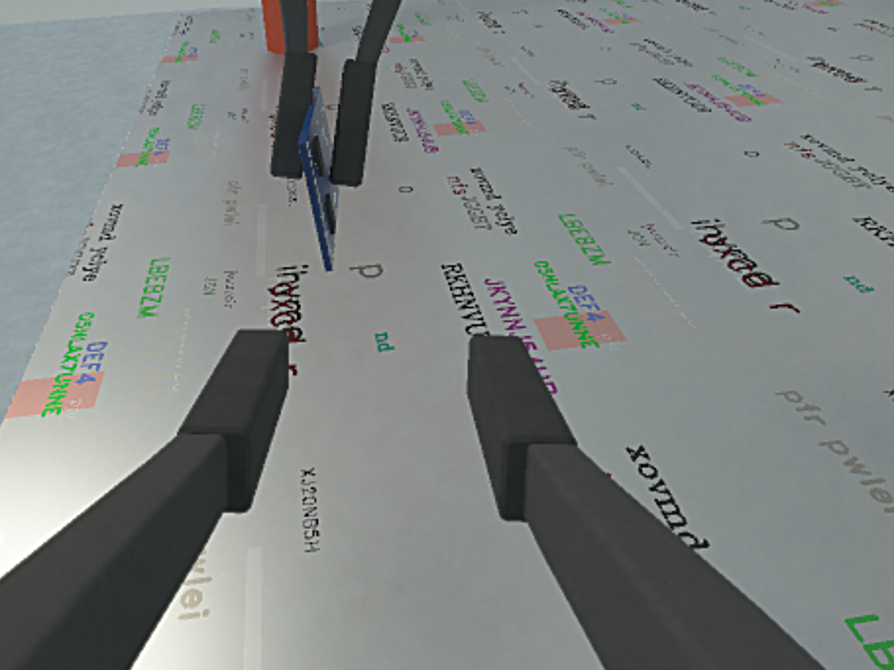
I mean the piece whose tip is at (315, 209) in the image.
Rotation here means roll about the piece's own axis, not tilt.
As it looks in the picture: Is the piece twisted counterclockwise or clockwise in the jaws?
counterclockwise
